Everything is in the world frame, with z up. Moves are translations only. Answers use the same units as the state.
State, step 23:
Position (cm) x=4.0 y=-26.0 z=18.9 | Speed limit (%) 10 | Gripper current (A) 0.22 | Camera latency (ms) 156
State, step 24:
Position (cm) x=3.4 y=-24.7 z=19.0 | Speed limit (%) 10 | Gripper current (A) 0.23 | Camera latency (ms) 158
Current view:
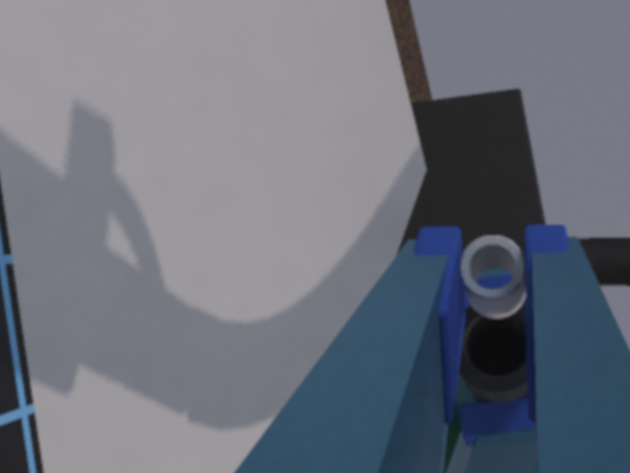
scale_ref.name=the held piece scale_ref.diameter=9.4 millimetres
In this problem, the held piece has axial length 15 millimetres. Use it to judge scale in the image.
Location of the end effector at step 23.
x=4.0 y=-26.0 z=18.9
